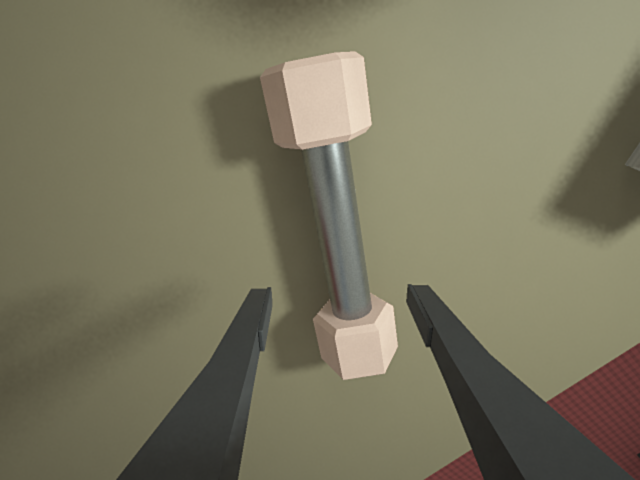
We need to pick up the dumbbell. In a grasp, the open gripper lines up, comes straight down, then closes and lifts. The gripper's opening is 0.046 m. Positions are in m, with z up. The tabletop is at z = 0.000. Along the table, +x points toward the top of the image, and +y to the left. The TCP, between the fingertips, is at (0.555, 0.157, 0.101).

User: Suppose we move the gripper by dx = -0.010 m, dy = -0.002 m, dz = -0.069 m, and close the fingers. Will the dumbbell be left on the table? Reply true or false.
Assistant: true

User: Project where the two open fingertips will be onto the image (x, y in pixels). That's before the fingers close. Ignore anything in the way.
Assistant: (289, 243) and (377, 241)
